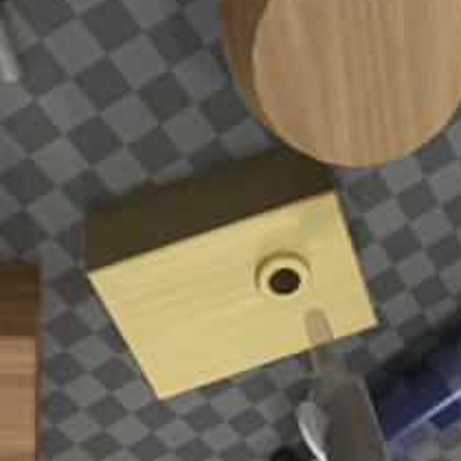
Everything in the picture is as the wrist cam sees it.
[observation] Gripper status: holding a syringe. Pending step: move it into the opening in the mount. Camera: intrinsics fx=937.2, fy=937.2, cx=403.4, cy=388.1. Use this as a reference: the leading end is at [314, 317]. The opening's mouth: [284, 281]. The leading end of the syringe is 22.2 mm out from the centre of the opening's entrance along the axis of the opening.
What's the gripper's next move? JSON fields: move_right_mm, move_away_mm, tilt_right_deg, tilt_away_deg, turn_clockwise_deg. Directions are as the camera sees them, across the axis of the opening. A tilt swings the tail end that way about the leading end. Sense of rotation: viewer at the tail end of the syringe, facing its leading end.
{"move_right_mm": -3.5, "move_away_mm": 6.2, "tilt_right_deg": 0, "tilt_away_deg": 3, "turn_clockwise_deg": 0}
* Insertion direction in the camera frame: [-0.25, -0.64, 0.73]
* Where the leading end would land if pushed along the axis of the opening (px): [294, 251]
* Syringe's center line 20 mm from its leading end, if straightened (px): [336, 389]
